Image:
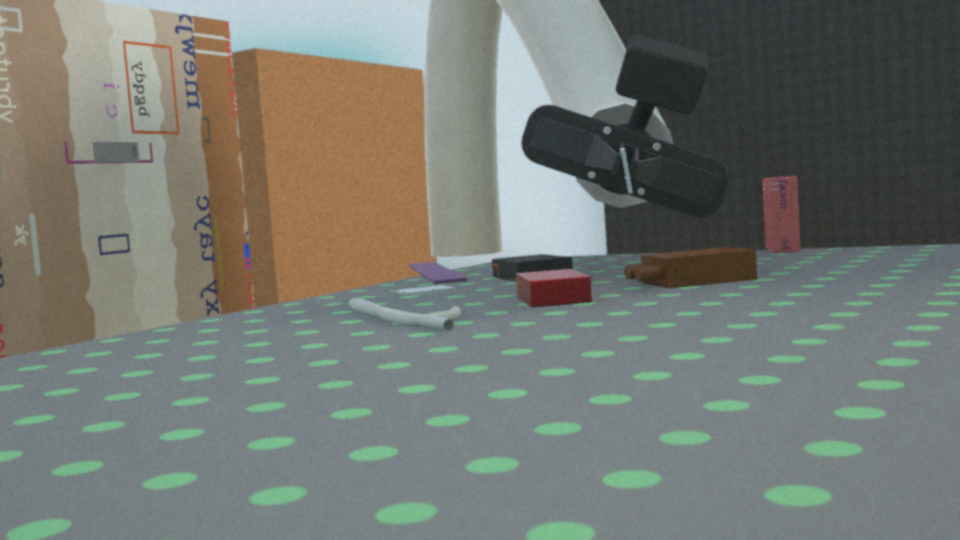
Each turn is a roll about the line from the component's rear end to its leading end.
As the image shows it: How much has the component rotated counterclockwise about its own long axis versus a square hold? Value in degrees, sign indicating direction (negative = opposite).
29
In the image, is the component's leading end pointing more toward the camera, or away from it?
Toward
